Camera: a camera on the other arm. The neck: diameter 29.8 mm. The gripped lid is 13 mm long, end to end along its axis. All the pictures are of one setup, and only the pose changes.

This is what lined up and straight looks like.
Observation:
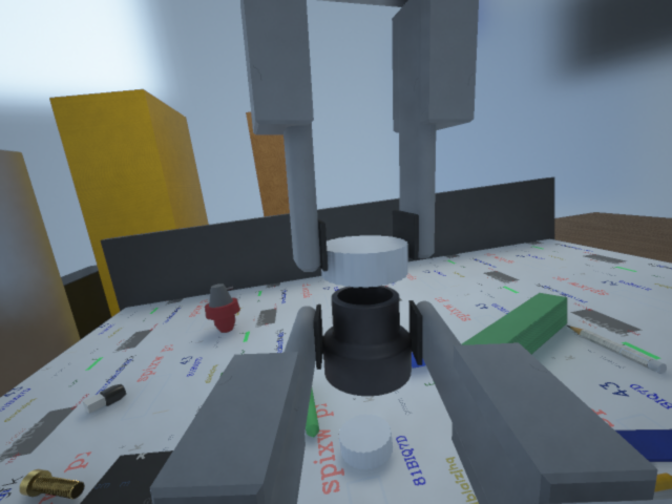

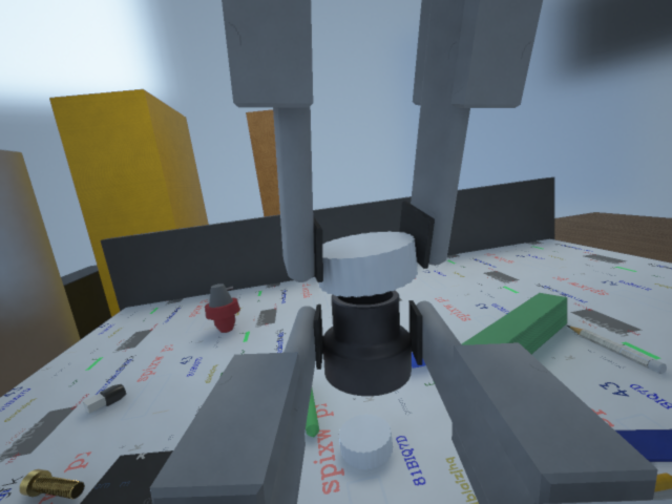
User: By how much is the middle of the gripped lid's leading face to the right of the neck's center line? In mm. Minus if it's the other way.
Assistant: 1.3

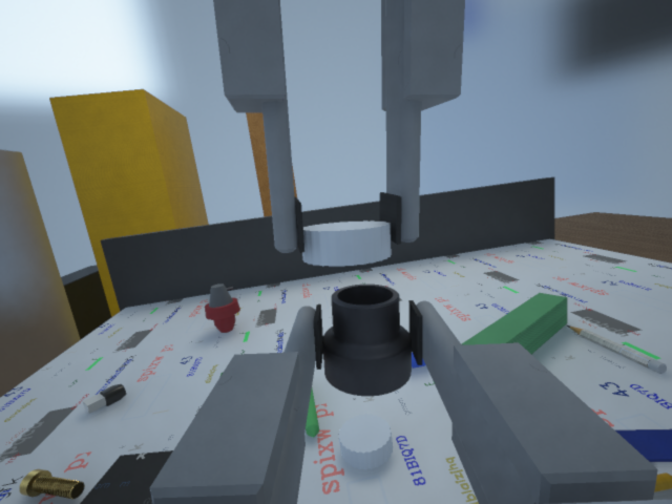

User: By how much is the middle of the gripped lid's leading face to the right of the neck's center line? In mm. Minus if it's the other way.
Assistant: -7.1

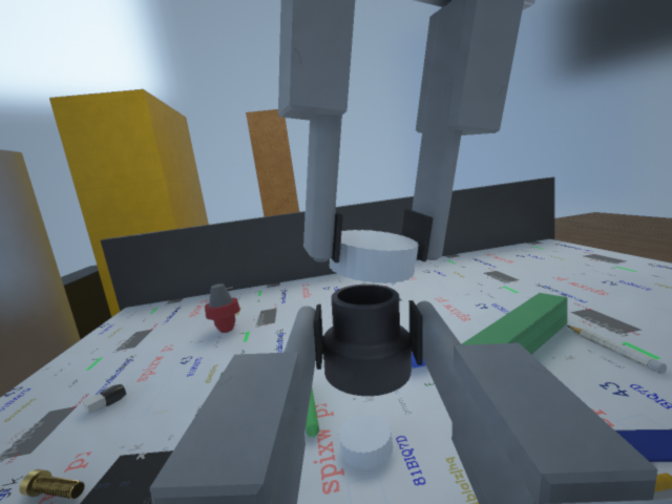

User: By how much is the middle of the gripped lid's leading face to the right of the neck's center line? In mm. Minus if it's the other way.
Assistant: 3.1

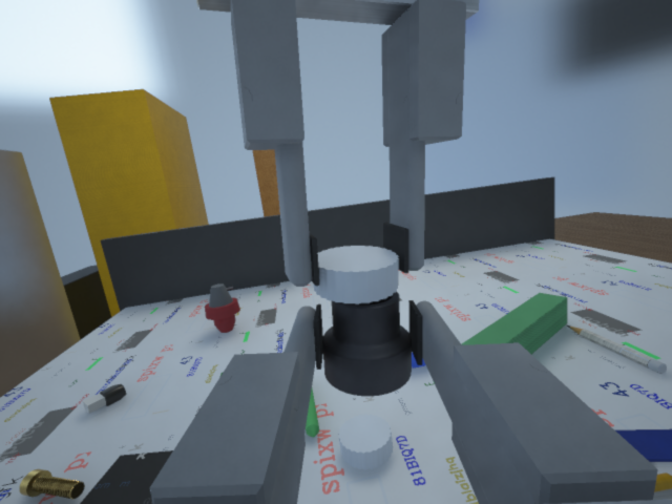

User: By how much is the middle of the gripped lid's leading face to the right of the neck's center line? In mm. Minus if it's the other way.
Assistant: -4.0

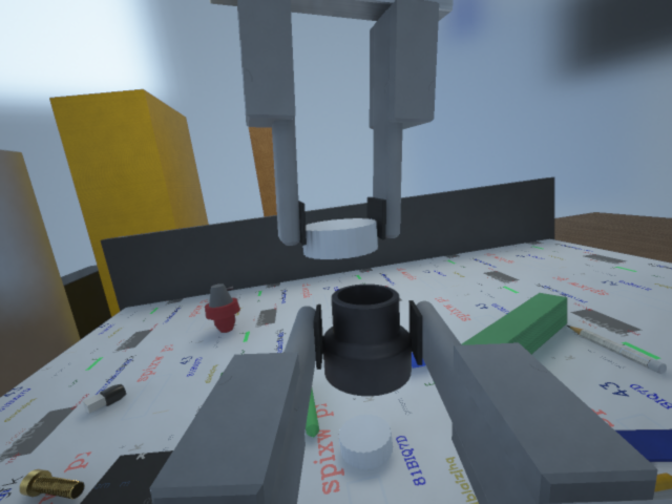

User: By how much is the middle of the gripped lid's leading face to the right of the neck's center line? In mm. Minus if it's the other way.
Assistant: -10.4

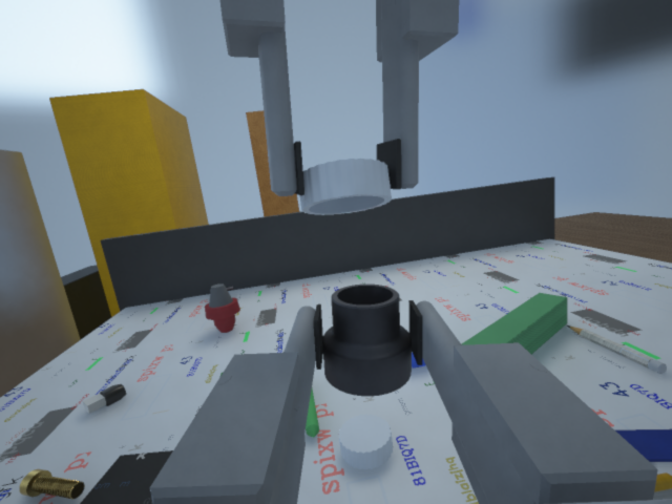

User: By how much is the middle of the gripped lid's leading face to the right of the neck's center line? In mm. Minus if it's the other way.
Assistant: -6.3

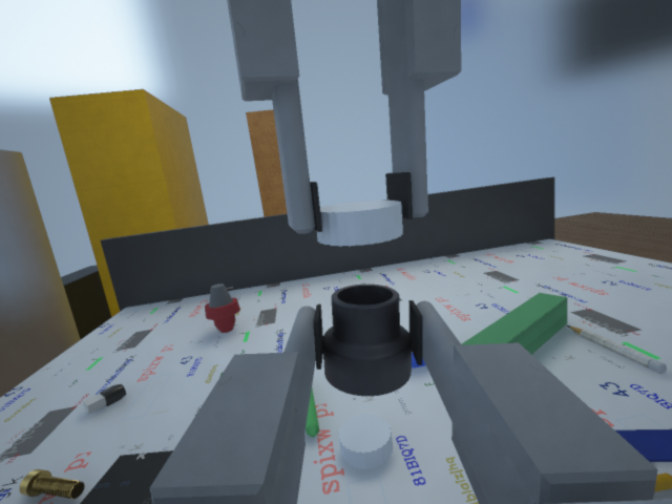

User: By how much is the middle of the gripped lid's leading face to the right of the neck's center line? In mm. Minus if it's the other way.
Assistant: -1.4
